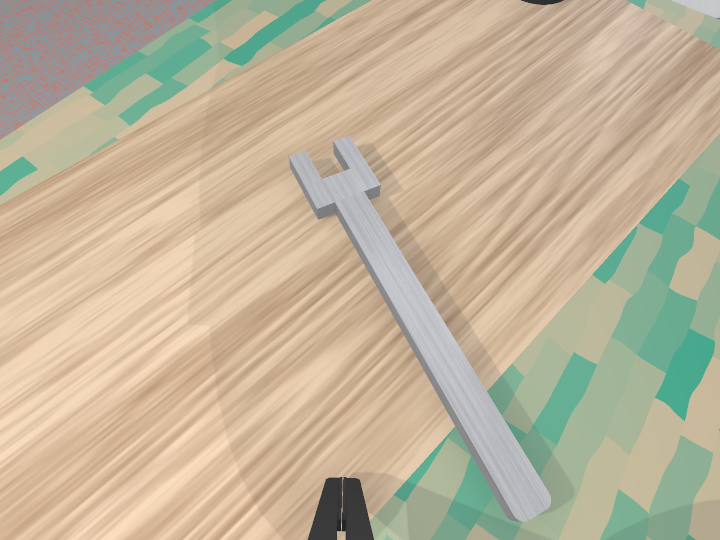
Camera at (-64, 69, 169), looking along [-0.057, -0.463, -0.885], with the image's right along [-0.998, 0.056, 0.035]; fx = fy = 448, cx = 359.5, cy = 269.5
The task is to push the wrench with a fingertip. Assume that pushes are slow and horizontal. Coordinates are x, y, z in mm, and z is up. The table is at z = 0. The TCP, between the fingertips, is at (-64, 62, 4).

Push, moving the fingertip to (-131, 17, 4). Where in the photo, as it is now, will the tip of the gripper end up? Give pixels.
(511, 344)

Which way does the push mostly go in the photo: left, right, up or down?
right

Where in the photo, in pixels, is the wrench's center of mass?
(396, 282)

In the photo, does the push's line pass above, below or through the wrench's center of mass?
Below it

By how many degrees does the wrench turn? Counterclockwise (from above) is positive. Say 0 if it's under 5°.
23
